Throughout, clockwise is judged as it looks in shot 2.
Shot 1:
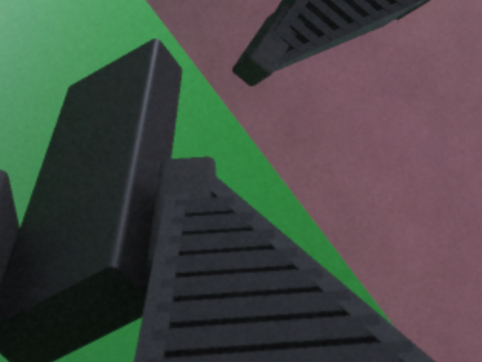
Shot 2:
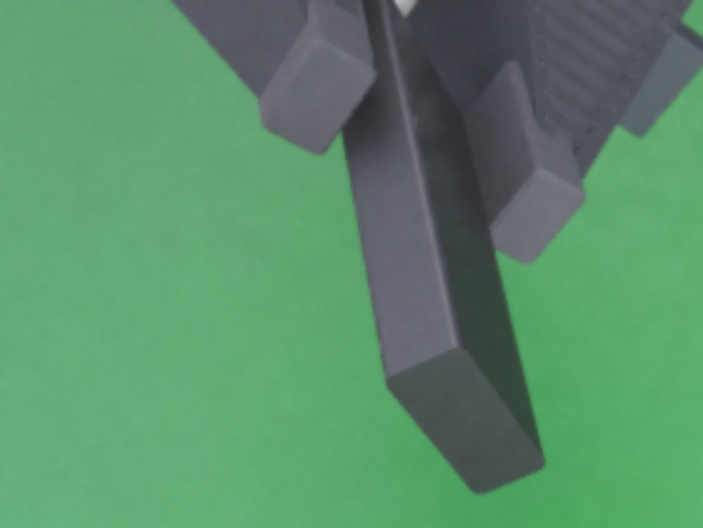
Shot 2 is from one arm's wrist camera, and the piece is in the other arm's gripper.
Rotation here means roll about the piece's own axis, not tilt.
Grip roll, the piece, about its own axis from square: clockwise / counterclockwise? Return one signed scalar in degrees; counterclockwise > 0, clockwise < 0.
-28.6

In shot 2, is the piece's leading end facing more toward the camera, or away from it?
Toward
